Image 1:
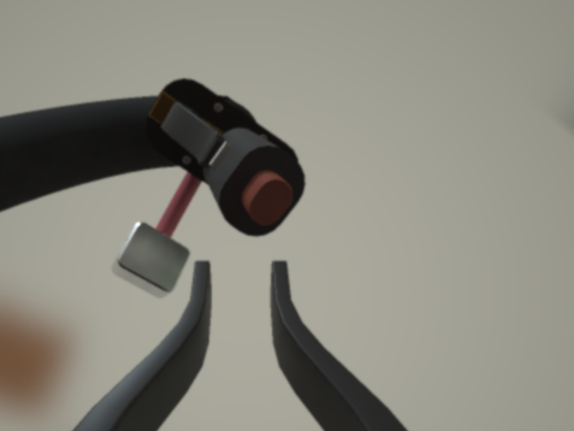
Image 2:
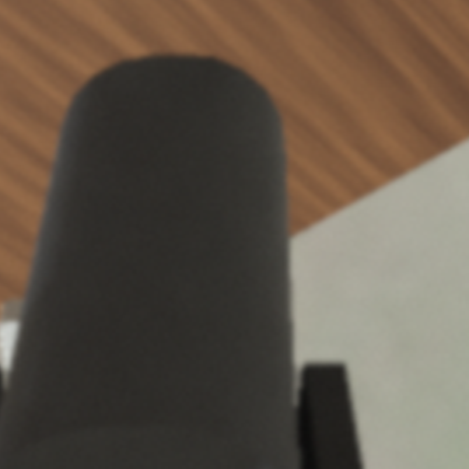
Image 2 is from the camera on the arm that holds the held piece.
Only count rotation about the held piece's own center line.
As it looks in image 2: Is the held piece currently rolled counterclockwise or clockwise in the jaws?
counterclockwise
